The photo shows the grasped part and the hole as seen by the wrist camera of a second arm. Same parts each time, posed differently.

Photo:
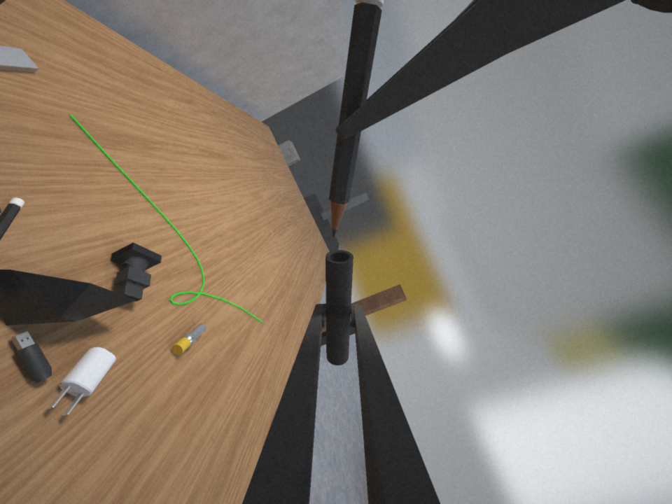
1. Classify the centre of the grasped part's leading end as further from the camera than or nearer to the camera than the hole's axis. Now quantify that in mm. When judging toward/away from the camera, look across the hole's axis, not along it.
Nearer, 3 mm

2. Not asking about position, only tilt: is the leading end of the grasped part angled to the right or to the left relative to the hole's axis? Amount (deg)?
Left, 7°
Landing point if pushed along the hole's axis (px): [333, 259]

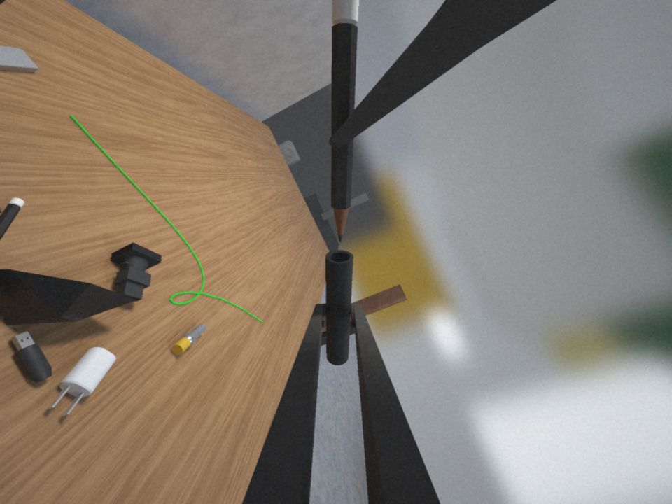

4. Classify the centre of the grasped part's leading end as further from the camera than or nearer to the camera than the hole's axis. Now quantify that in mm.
0 mm

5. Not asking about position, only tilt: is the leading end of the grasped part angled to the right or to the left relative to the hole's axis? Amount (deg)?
0°
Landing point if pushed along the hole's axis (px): [339, 256]

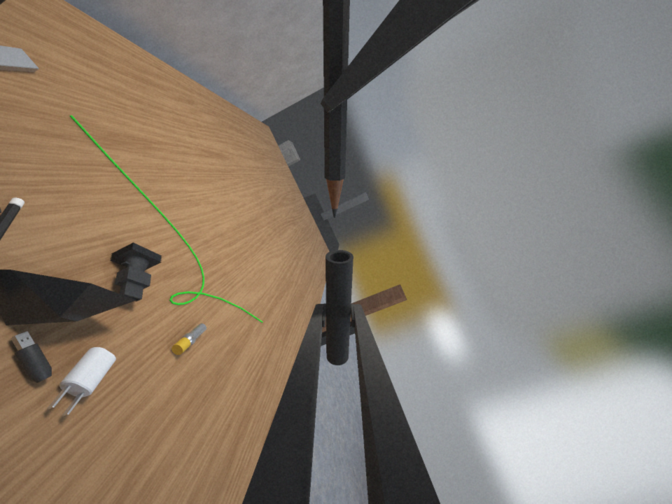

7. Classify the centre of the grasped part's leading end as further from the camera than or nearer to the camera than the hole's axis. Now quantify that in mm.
0 mm

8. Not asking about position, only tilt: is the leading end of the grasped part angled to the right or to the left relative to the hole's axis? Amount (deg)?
0°
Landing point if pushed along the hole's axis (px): [334, 256]

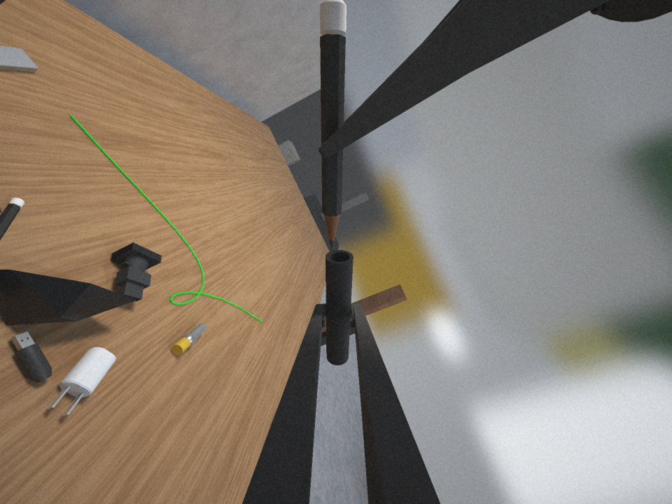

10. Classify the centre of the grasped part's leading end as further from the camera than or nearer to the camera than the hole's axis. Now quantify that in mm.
0 mm

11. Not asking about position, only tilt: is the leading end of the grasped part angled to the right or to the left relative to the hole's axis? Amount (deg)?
0°
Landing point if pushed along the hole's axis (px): [331, 256]

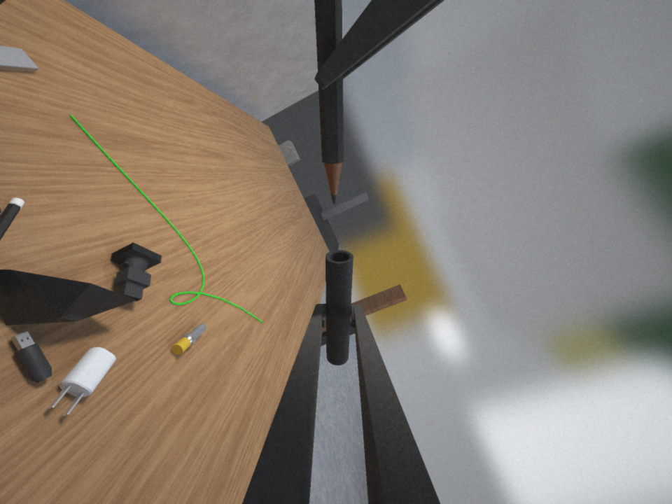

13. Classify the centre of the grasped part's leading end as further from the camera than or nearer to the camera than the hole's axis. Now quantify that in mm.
Nearer, 2 mm

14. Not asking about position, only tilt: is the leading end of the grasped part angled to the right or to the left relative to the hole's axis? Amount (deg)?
Right, 2°
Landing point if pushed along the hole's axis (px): [333, 258]

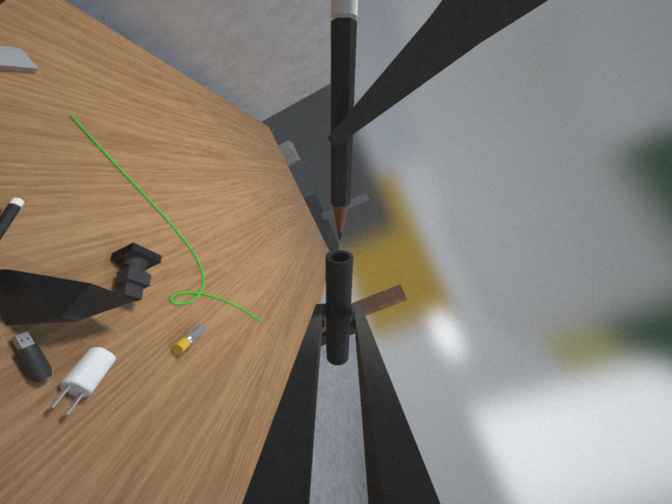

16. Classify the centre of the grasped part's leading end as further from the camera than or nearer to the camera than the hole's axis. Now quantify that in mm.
0 mm

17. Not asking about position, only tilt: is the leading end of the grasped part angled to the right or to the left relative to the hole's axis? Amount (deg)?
0°
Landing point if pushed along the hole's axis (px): [339, 256]

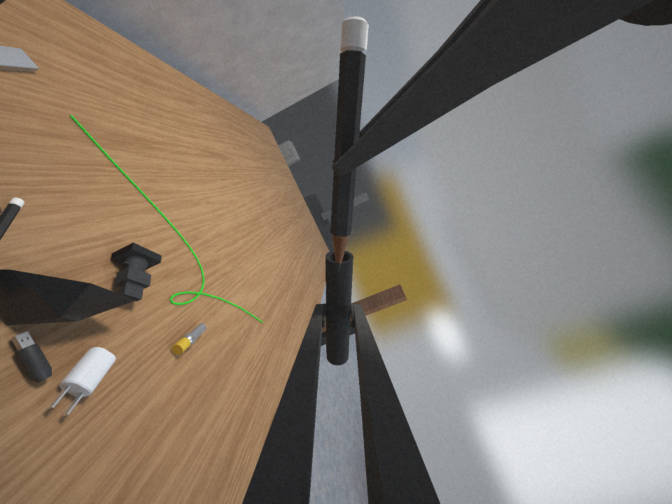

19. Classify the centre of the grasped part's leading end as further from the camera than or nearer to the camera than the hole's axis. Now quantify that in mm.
Nearer, 13 mm

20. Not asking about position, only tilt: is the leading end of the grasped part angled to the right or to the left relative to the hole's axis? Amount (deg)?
Left, 3°
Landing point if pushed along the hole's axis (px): [338, 271]

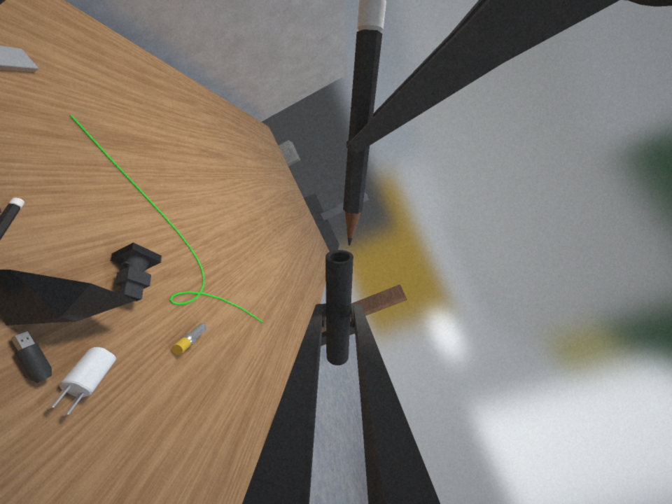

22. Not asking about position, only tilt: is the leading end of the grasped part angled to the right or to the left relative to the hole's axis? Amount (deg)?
Left, 3°
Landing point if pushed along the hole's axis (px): [348, 256]
